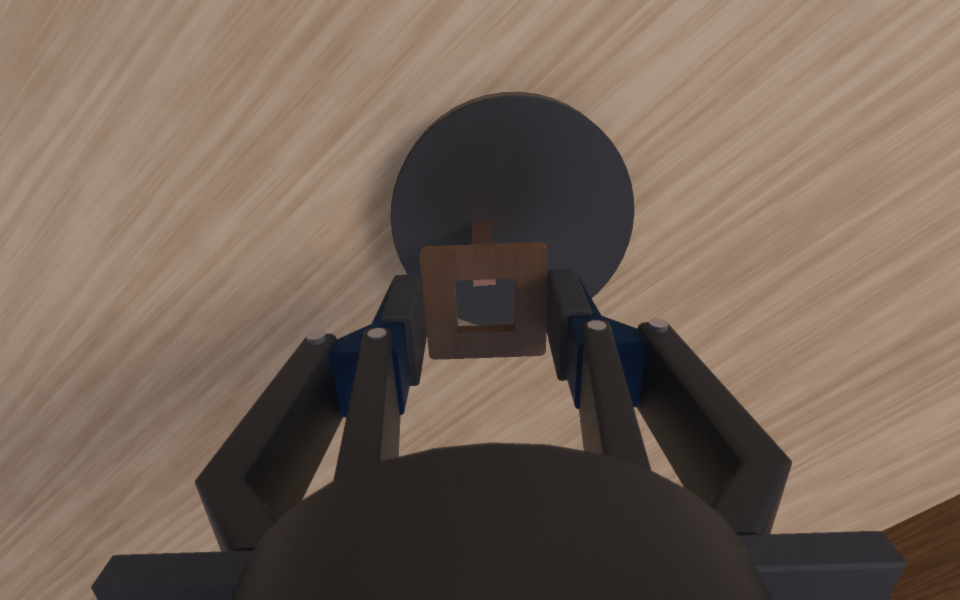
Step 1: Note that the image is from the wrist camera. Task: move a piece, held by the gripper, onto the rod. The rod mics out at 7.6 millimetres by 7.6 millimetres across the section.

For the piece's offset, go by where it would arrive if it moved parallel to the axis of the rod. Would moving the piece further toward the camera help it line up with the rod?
Yes

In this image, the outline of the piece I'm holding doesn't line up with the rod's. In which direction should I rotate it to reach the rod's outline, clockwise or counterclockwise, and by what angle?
Counterclockwise, 3°.

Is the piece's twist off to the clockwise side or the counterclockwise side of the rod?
clockwise

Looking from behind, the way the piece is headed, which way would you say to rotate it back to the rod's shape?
Counterclockwise.
